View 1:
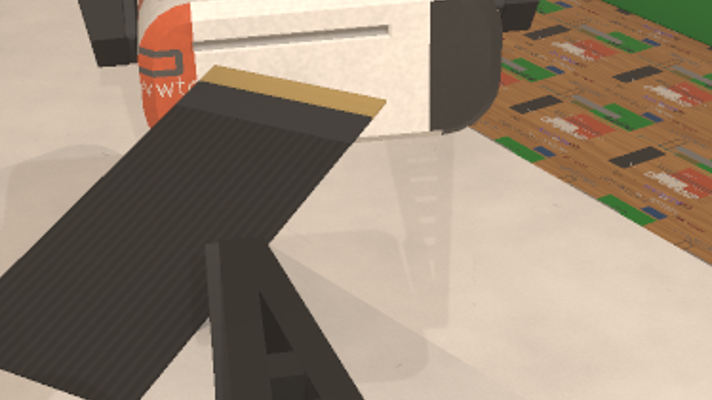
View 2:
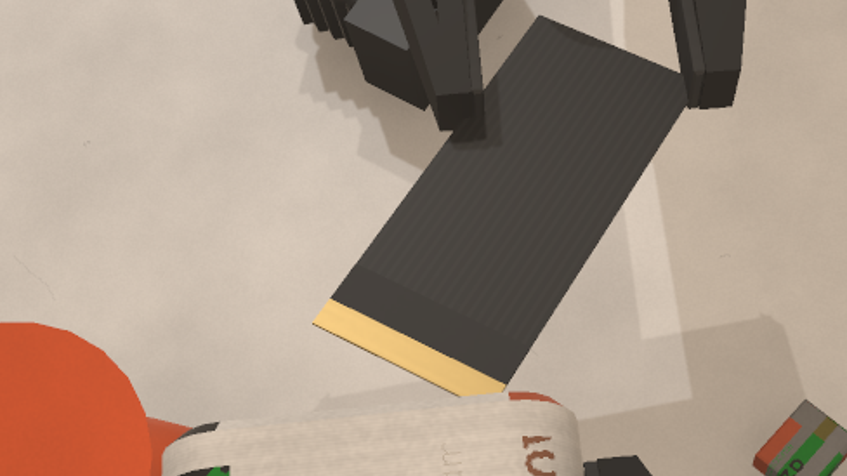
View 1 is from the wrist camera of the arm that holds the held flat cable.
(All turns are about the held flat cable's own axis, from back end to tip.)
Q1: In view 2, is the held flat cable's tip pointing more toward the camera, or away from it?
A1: Toward
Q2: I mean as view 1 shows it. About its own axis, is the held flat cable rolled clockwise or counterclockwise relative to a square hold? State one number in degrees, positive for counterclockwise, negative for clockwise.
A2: 1.7
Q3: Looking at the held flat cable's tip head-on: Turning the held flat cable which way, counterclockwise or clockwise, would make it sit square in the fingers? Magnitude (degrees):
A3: Counterclockwise, 1.7°
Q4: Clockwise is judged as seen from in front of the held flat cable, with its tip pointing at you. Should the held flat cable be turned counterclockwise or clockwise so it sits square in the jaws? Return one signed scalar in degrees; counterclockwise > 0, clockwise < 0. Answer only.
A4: 1.7
